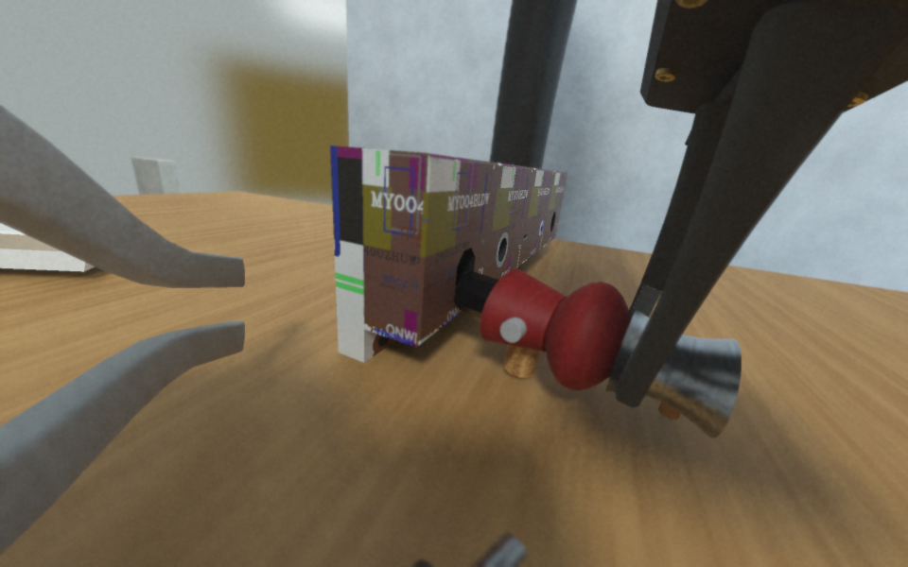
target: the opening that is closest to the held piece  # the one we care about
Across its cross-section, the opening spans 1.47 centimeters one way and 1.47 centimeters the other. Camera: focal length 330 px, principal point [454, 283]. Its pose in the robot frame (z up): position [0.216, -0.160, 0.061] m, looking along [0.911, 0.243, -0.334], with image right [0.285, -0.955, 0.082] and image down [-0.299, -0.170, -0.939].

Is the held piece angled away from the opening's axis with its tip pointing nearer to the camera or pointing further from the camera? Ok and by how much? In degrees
7° further
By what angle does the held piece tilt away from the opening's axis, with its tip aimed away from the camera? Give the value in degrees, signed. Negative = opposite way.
7
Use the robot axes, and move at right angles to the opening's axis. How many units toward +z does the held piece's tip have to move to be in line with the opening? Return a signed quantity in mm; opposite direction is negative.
6.3
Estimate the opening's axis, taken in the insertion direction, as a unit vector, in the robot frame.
[0.17, 0.98, 0.00]
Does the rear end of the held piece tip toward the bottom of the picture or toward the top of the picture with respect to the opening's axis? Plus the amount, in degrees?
5° down
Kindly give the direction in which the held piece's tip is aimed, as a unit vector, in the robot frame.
[0.31, 0.95, 0.04]
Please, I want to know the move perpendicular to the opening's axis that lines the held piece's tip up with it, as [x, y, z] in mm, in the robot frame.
[1.9, -0.3, 6.3]
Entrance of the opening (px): [465, 270]
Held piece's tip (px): [464, 290]
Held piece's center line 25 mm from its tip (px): [533, 315]
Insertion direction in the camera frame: [-0.89, -0.22, 0.40]
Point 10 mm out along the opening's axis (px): [493, 276]
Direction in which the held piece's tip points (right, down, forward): [-0.81, -0.30, 0.50]
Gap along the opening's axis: 1.1 mm
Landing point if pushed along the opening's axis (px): [461, 289]
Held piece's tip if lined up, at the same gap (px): [468, 270]
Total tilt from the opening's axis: 9°
